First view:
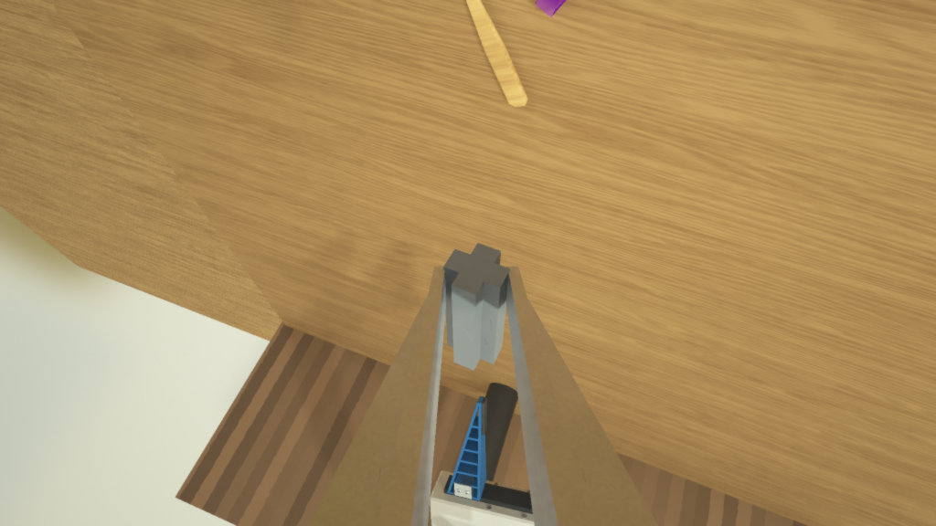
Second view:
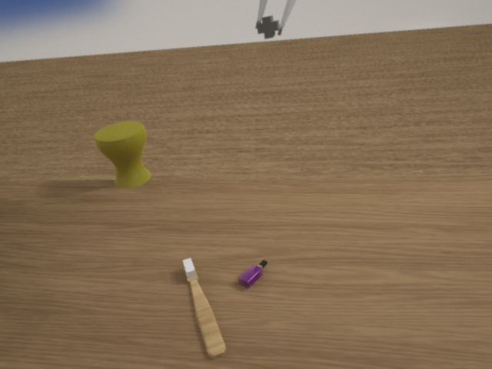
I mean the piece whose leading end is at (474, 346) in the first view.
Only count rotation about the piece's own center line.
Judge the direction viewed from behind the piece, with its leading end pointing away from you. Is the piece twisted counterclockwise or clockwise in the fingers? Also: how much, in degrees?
clockwise, 25°

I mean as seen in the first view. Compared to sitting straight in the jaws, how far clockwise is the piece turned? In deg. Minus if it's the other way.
25

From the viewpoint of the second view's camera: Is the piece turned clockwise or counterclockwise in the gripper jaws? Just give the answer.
counterclockwise
